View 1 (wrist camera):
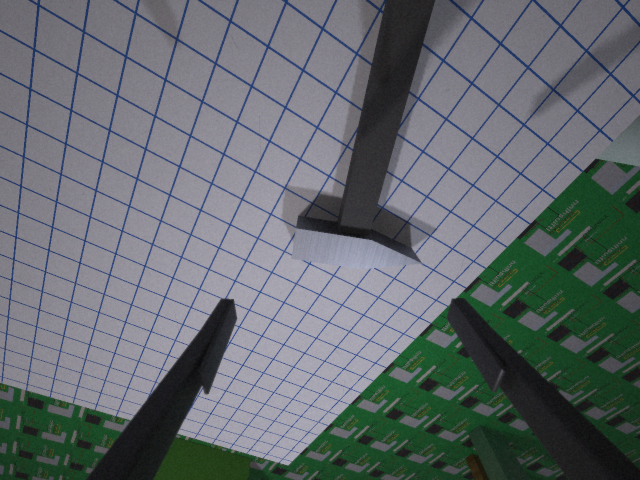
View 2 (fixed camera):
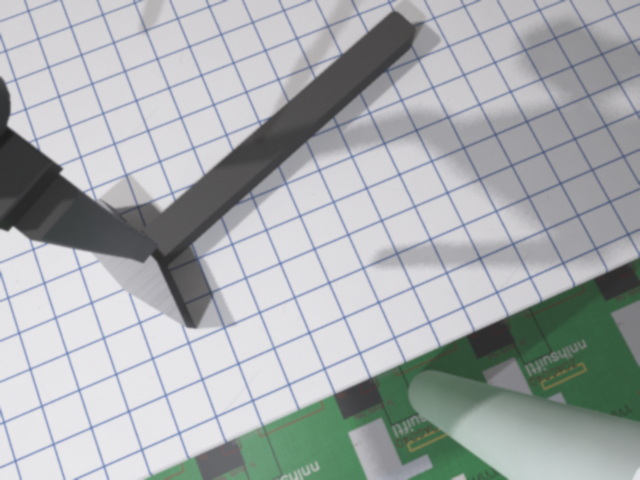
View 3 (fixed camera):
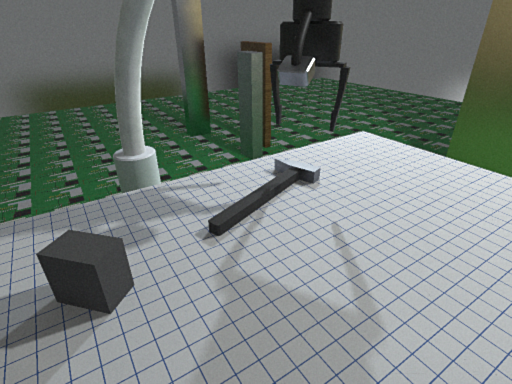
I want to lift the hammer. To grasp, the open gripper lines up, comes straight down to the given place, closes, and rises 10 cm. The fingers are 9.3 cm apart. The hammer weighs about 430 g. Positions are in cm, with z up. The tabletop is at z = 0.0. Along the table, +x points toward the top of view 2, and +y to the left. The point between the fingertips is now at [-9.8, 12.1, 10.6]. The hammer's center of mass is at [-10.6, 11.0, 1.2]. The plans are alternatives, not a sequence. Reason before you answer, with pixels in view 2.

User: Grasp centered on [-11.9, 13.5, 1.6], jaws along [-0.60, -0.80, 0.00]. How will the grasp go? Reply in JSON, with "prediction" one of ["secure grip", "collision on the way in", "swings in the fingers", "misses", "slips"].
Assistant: Open fingertips: [53, 218] and [166, 307]
Their height above the table: 1.6 cm
Way in: a finger hits the hammer at [158, 311].
Answer: {"prediction": "collision on the way in"}

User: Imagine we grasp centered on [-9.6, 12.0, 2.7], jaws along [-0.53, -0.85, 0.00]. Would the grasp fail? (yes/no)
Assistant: Open fingertips: [68, 183] and [192, 262]
Their height above the table: 2.7 cm
Way in: clear.
Between the pads: nothing. They close 0.2 cm short of it.
Answer: yes

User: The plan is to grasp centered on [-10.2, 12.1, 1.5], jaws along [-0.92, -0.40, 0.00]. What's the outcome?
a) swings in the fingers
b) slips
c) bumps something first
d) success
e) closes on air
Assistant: Open fingertips: [110, 169] and [159, 302]
Their height above the table: 1.5 cm
Way in: a finger hits the hammer at [162, 298].
Answer: c

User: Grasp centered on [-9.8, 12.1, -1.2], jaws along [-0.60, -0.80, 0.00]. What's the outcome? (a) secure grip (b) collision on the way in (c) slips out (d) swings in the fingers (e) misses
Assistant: Open fingertips: [97, 198] and [201, 278]
Their height above the table: -1.2 cm
Way in: a finger hits the table at [202, 270].
Answer: b

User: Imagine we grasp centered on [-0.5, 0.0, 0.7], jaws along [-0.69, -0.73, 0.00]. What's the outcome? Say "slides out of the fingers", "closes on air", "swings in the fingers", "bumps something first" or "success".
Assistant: Open fingertips: [277, 55] and [377, 142]
Their height above the table: 0.7 cm
Way in: clear.
The fingers overlap it by 1.1 cm from their tips.
Width at the pads: 2.2 cm
Once gripped, the pads press on it head-on.
Weight: about 430 g
Center of mass: [152, 242], 15.0 cm horizontally from the middle of where it's gripped
That's more twist than the pads can resist.
Answer: swings in the fingers

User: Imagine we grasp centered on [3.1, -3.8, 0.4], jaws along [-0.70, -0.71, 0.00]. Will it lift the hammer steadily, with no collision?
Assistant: Open fingertips: [331, 11] and [428, 96]
Their height above the table: 0.4 cm
Way in: clear.
The fingers overlap it by 1.5 cm from their tips.
Width at the pads: 2.2 cm
Once gripped, the pads press on it head-on.
Weight: about 430 g
Center of mass: [152, 242], 20.1 cm horizontally from the middle of where it's gripped
That's more twist than the pads can resist.
Answer: No
